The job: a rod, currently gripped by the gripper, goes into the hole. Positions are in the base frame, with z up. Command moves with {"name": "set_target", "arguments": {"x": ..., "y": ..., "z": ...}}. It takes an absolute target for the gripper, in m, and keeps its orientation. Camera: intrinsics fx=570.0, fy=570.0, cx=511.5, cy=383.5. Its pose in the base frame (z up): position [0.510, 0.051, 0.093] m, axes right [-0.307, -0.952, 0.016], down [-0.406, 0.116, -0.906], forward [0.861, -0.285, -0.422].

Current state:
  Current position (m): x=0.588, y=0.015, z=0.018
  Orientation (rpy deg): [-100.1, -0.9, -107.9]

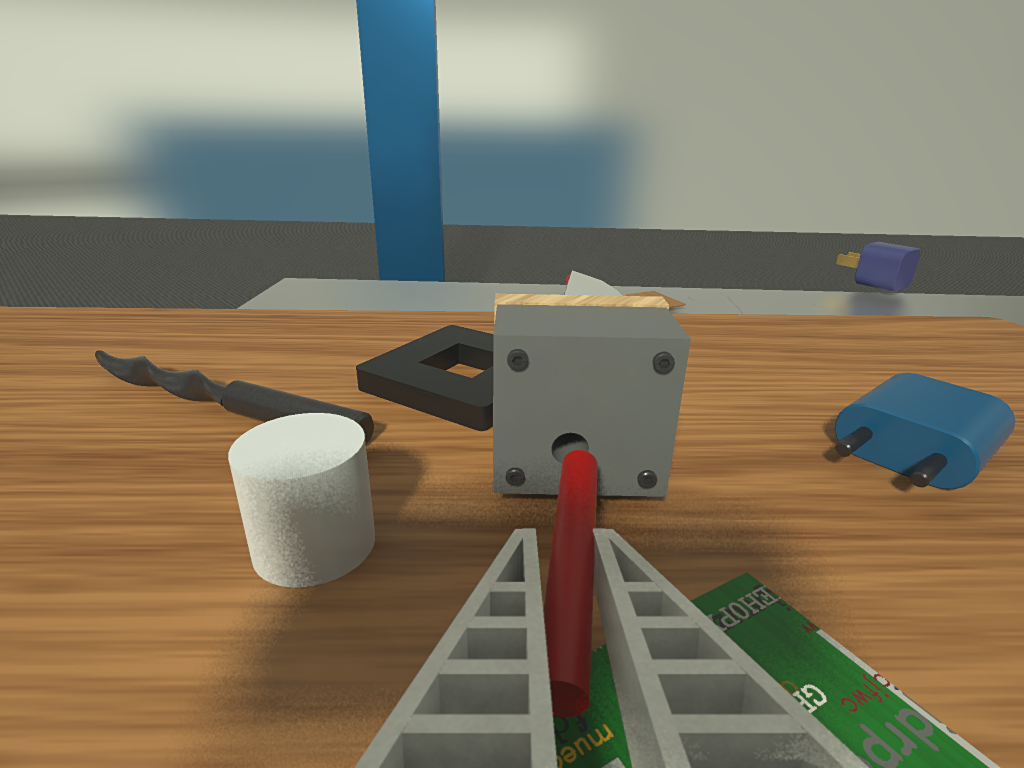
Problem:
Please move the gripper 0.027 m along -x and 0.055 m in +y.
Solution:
{"name": "set_target", "arguments": {"x": 0.561, "y": 0.070, "z": 0.018}}
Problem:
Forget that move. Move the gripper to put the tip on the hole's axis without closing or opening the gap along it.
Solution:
{"name": "set_target", "arguments": {"x": 0.588, "y": 0.016, "z": 0.016}}
